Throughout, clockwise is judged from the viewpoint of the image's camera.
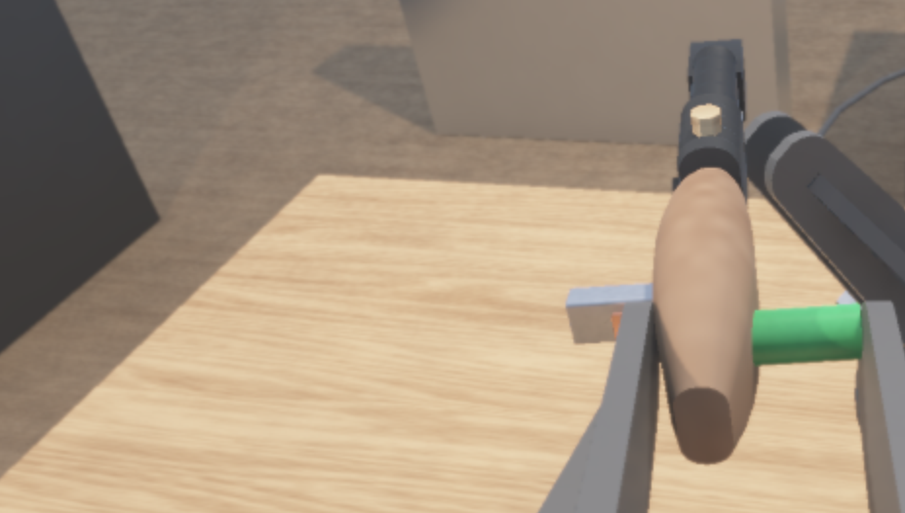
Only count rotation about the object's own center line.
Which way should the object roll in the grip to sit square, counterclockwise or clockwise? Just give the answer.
Clockwise
